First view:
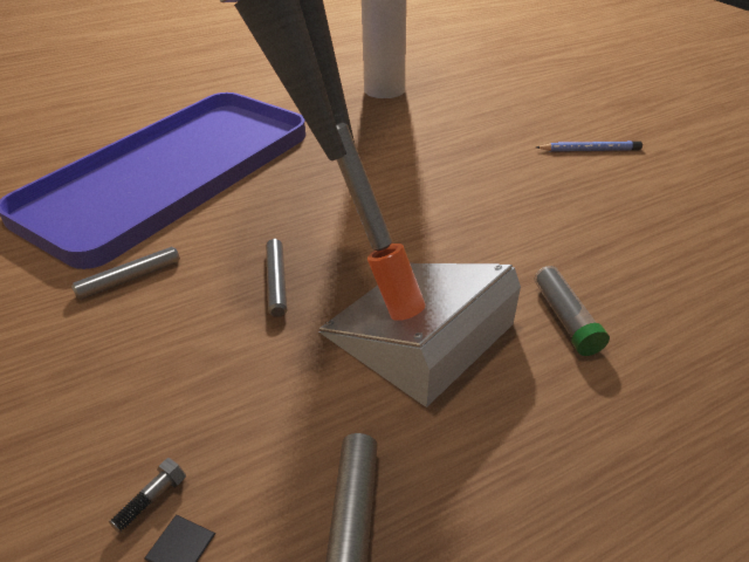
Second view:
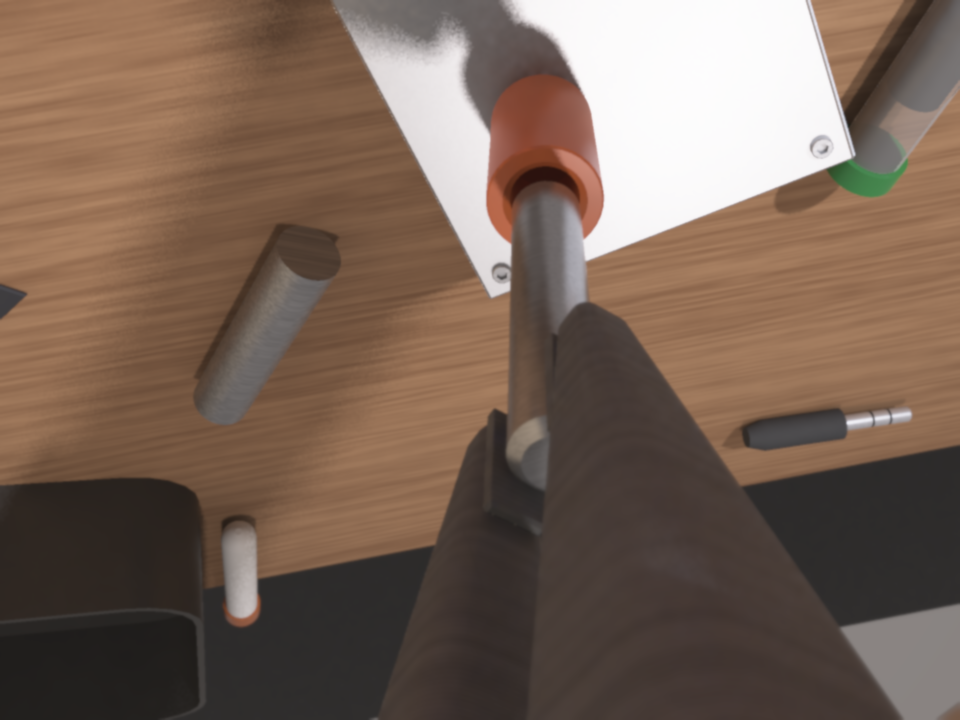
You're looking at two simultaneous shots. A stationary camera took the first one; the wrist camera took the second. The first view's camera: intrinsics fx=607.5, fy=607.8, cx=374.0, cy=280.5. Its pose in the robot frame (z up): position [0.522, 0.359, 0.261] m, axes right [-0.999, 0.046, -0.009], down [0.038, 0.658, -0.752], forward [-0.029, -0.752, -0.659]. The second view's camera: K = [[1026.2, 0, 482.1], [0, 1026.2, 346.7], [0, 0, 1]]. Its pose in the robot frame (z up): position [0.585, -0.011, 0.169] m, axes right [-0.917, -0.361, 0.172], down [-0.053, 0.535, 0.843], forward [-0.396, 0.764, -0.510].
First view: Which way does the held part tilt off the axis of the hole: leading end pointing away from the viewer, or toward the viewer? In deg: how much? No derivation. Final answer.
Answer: 0°
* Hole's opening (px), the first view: (384, 251)
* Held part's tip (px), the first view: (383, 247)
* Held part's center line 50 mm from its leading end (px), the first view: (348, 159)
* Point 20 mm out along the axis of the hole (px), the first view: (371, 217)
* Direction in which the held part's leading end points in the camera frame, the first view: [0.36, 0.87, 0.34]
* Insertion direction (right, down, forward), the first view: [0.36, 0.87, 0.34]
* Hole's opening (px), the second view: (545, 202)
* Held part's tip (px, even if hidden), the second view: (545, 208)
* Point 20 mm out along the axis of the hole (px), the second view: (547, 256)
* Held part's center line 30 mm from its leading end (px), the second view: (549, 297)
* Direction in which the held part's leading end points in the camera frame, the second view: [0.03, -0.55, 0.84]
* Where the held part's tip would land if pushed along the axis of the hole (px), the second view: (545, 202)
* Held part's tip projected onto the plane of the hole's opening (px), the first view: (384, 251)
